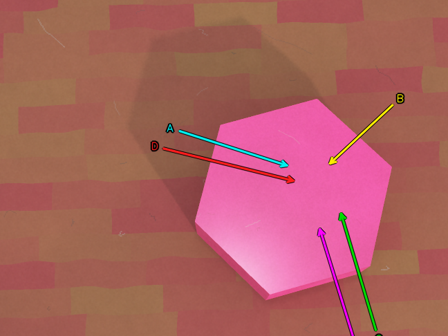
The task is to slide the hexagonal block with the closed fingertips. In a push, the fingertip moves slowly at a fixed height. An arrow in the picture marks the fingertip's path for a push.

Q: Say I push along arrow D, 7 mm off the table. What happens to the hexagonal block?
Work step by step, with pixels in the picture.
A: The push goes from (163, 148) to (293, 180).
In the picture, it goes mostly right.
The center of mass is at (290, 201). Projected to the push's height, it's at (288, 205).
The push's line passes above the center of mass.
Pushing right, above the center of mass, turns it clockwise.
Answer: It slides, and turns clockwise by about 45° (seen from above).
